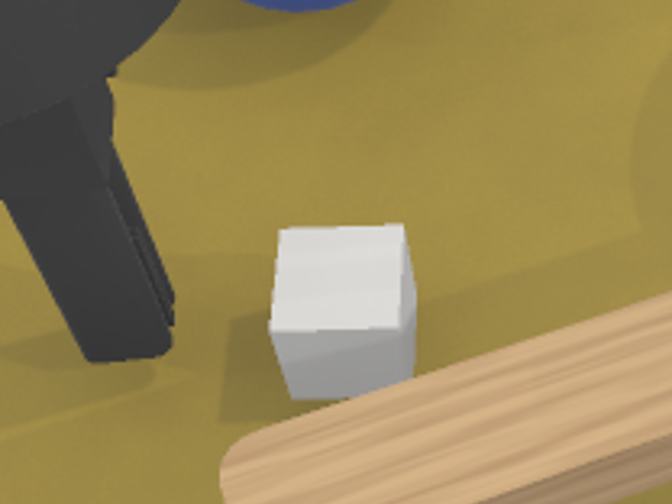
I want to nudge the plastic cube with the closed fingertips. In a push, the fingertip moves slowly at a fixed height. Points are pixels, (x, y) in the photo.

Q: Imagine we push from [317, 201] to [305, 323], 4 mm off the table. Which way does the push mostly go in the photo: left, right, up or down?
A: down

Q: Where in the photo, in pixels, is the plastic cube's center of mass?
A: [347, 313]

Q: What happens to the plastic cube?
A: It slides, and turns counterclockwise by about 30° (seen from above).
